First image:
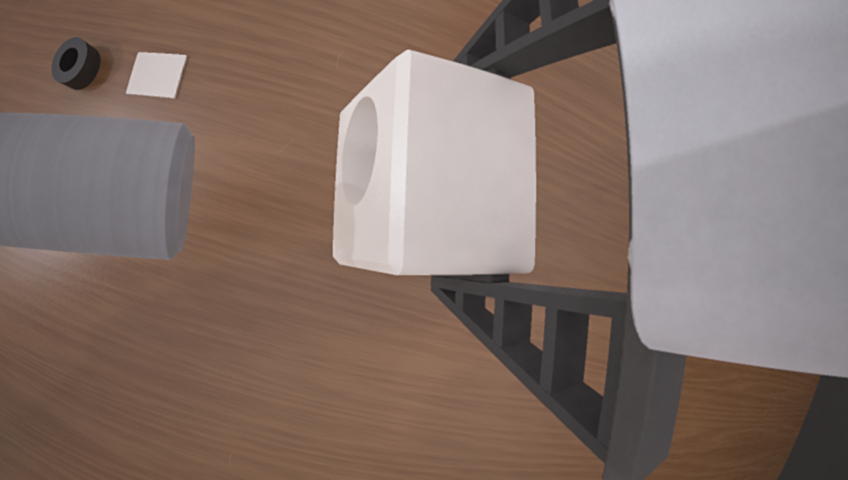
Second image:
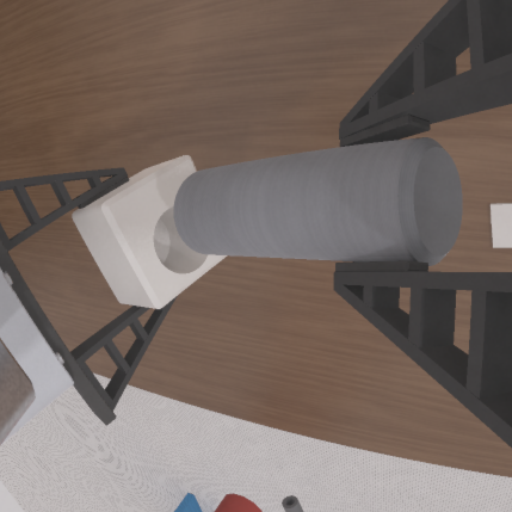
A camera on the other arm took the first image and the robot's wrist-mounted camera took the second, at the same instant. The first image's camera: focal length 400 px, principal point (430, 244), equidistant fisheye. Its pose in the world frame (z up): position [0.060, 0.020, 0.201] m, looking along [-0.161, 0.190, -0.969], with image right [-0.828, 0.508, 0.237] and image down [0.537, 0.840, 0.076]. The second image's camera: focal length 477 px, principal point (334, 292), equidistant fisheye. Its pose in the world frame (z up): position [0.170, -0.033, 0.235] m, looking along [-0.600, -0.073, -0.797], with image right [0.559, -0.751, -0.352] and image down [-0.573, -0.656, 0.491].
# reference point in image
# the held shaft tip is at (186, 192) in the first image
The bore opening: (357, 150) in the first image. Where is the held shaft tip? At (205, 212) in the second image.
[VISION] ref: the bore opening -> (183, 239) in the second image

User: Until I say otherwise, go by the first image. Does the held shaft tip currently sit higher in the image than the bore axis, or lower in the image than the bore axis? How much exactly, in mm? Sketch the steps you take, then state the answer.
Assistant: Leading end at (186, 192), bore at (357, 150)
Gap along the axis ≈ 36.7 mm
Pushed straight in, it lands at (369, 203)
Its miss has a component of 51.0 px down in the image
Scale that way ≈ 4.56 px/mm
Offset = 51.0 / 4.56 = 11.2 mm
=> 11.2 mm lower

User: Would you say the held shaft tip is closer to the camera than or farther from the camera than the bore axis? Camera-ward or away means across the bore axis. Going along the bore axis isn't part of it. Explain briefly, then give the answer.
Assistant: The first image: leading end at (186, 192), bore at (357, 150)
The second image: leading end at (205, 212), bore at (183, 239)
Let g be the gap along the axis, d the offset away from the first image's camera, and s the offset downward in the first image
s ≈ 11.2 mm
In the first image it looks 31.2 mm out along the axis: 0.96 g + 0.3 d - 0.02 s = 31.2
In the second image it looks 7.2 mm out along the axis: 0.54 g + 0.81 d - 0.23 s = 7.2
Solving: g = 36.6 mm, d = -12.3 mm
=> closer
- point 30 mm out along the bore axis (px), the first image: (227, 138)
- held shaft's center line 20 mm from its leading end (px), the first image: (89, 184)
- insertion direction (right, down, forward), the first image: [0.88, 0.03, 0.48]
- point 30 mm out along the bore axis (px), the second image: (232, 235)
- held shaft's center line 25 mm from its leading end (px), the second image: (262, 208)
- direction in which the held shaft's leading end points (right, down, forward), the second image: [-0.78, -0.08, 0.63]
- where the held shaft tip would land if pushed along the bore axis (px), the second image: (147, 221)

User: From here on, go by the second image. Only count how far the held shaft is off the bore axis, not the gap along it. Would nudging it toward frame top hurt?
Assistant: Yes
